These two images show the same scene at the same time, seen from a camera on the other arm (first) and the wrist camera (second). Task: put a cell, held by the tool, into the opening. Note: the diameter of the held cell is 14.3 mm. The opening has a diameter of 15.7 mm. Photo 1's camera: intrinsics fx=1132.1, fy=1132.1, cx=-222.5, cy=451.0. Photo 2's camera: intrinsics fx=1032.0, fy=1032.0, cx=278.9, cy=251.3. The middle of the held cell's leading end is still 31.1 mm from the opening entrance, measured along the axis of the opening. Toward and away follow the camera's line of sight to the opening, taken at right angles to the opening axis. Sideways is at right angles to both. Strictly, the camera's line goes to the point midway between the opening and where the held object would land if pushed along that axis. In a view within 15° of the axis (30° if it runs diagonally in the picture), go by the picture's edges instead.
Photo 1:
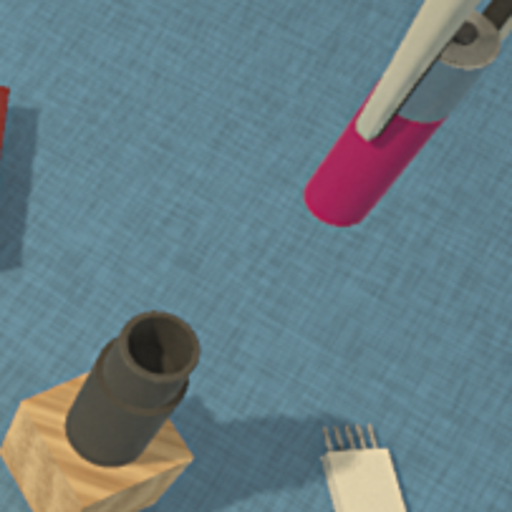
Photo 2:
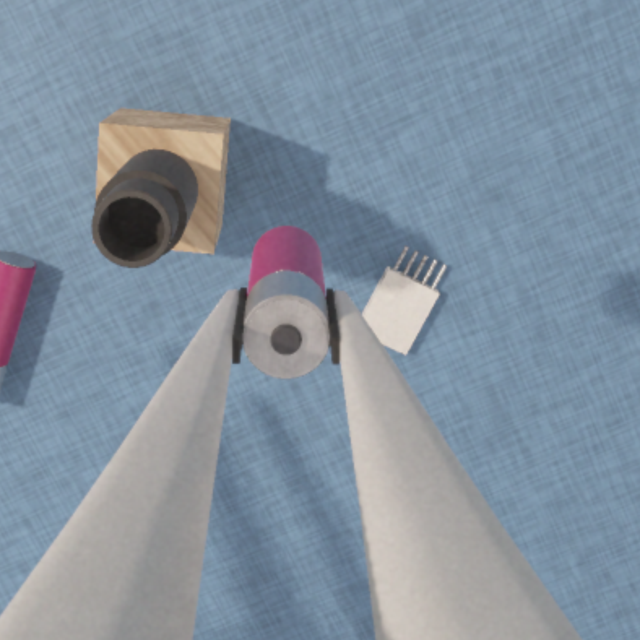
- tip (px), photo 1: (336, 200)
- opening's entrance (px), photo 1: (160, 345)
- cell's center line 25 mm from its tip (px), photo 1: (392, 126)
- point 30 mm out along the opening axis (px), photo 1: (202, 279)
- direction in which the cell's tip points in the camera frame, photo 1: [0.01, 0.38, 0.92]
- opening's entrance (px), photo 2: (131, 229)
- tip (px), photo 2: (286, 258)
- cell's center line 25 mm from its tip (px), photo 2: (286, 293)
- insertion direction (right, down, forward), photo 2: [0.01, -0.25, 0.97]
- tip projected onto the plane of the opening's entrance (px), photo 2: (286, 225)
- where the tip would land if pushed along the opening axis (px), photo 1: (279, 274)
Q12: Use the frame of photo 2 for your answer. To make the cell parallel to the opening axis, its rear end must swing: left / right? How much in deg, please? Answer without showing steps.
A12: 0.0 degrees
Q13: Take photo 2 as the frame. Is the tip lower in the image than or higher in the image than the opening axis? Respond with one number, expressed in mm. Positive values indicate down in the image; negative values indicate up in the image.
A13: -1.0
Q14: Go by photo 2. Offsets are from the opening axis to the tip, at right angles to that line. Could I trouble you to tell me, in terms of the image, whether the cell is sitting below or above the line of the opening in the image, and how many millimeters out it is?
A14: Above, 1.0 mm
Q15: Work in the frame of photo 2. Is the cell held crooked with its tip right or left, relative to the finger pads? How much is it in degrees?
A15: 0.0 degrees
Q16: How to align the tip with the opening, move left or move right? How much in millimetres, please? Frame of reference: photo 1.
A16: 13.5 mm left
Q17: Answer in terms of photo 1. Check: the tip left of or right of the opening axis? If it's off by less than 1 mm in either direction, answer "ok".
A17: right
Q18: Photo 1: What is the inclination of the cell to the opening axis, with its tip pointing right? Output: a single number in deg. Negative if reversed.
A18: 0.0
